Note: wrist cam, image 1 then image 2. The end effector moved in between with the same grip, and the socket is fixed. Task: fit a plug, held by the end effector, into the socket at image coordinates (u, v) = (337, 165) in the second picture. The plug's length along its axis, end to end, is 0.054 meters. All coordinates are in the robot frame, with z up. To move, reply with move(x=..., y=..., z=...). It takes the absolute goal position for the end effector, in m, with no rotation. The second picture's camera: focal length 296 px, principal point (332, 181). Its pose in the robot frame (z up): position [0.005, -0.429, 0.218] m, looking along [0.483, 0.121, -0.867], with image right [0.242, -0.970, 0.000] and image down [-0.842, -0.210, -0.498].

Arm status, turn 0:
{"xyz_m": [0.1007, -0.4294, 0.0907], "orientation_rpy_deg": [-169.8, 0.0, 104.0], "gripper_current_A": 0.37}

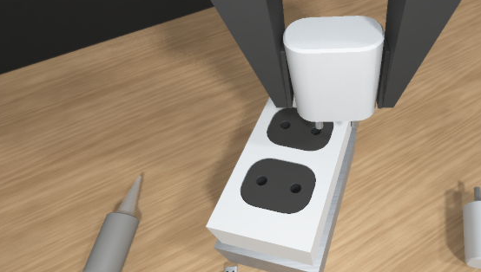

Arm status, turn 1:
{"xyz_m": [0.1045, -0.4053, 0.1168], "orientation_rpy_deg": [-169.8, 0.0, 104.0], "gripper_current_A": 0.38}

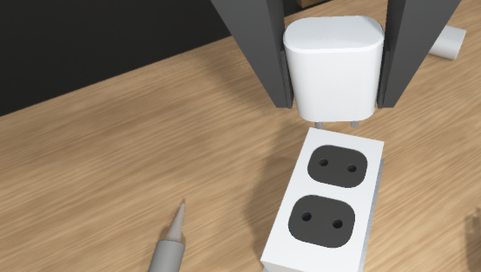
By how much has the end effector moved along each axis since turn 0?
[0.0038, 0.0241, 0.0261]
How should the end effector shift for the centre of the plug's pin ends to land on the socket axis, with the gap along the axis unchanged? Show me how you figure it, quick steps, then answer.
Now at [0.1045, -0.4053, 0.1168]
Move by [0.0014, -0.0006, 0.0000]
x: 0.1045 + 0.0014 = 0.1059
y: -0.4053 - 0.0006 = -0.4059
z: 0.1168 + 0.0000 = 0.1168
Final answer: move(x=0.1059, y=-0.4059, z=0.1168)
